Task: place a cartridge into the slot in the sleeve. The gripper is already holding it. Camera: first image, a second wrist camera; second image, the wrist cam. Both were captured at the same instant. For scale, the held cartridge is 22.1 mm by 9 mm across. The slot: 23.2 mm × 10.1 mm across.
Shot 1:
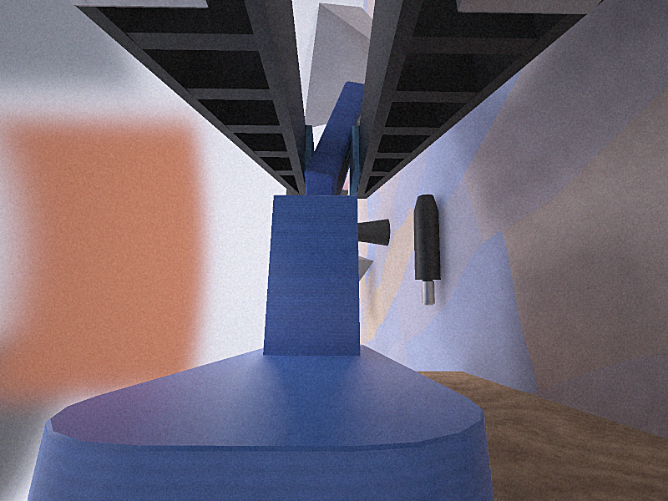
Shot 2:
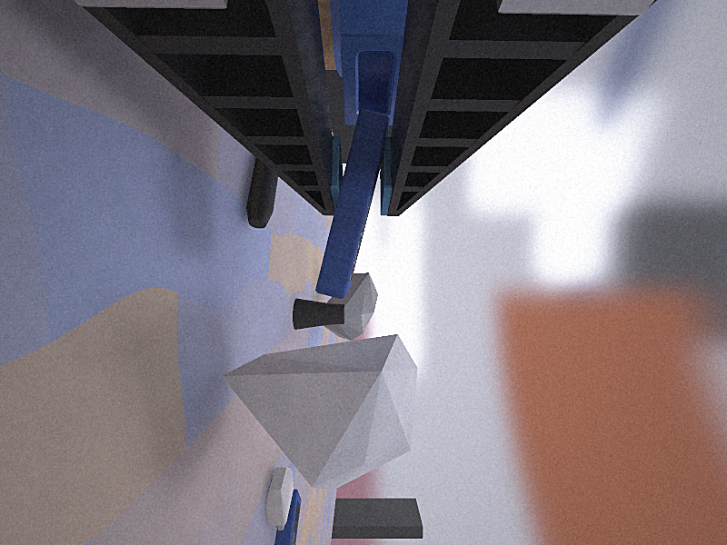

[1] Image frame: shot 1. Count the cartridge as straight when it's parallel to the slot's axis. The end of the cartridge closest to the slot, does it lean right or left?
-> It leans left.
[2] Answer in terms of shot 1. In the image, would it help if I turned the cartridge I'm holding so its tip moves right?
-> Yes
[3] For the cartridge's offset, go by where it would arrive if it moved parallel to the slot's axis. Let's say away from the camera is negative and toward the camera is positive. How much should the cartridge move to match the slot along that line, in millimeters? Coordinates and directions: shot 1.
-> +6.2 mm
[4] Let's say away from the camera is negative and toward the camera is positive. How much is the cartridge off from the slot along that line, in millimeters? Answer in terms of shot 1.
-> -6.2 mm
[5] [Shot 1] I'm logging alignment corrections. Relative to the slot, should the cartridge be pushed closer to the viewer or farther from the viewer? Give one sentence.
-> It should be pushed closer to the viewer.
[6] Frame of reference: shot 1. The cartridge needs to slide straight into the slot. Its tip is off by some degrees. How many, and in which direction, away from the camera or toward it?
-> 18.3 degrees, toward the camera.
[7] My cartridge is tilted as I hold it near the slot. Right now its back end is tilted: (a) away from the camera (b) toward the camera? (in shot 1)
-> a
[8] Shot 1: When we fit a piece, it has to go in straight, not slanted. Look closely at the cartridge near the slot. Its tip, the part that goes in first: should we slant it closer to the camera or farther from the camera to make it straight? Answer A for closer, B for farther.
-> B
